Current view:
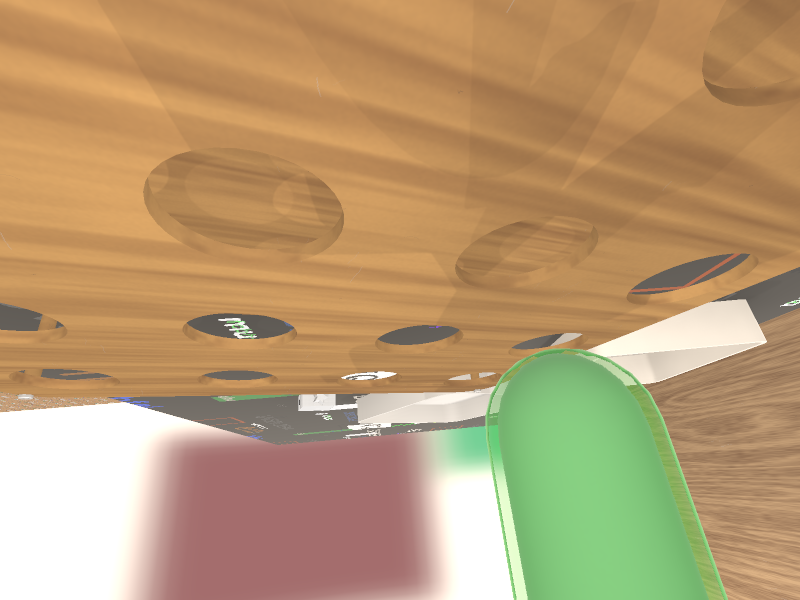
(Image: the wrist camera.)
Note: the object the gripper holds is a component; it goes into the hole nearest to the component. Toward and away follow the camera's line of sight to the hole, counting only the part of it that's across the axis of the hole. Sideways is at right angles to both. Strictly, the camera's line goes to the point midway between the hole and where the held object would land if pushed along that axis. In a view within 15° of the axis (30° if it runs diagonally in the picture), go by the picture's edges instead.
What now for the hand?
It's lined up and straight, so guide it straight in.
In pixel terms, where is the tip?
x=548, y=353
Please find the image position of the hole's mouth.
x=523, y=258
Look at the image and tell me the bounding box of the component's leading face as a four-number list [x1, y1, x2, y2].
[533, 348, 564, 357]
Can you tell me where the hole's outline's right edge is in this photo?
x=598, y=238
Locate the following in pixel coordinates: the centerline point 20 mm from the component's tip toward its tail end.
x=578, y=466
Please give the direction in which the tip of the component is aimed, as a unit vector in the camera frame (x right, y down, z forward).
[-0.09, -0.91, 0.41]
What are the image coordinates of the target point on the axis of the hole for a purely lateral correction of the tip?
x=548, y=353
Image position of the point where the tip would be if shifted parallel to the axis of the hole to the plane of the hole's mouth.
x=524, y=257
